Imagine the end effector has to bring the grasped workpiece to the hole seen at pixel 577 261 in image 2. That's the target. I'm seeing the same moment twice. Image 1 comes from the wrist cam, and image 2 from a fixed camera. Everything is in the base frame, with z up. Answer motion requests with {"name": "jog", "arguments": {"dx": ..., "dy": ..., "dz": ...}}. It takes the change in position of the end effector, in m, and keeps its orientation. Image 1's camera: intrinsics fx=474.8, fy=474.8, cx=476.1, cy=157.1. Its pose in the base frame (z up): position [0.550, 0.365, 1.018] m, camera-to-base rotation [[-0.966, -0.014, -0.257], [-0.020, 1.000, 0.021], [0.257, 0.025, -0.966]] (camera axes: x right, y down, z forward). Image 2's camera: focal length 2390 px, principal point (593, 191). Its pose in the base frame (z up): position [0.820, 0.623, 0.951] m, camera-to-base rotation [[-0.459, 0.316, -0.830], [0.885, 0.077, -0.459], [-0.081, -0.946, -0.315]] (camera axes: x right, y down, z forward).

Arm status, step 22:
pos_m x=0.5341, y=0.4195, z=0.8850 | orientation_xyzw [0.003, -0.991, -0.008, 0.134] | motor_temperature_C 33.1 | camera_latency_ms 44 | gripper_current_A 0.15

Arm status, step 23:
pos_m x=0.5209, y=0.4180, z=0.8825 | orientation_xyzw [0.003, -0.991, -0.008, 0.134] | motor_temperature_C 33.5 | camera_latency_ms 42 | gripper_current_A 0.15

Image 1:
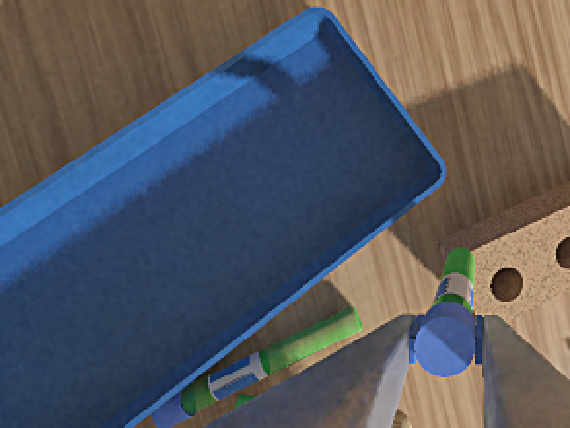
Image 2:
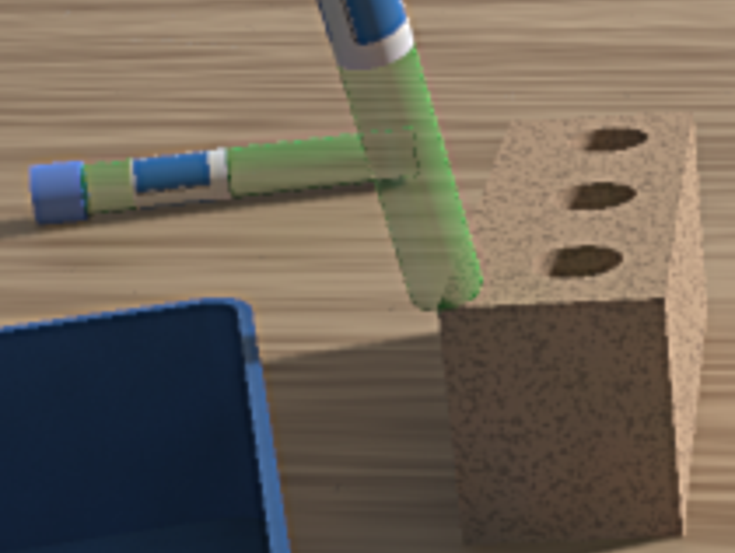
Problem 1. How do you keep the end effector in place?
{"name": "jog", "arguments": {"dx": 0.0000, "dy": 0.0000, "dz": 0.0000}}
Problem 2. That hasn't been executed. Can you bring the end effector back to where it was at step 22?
{"name": "jog", "arguments": {"dx": 0.0132, "dy": 0.0015, "dz": 0.0025}}
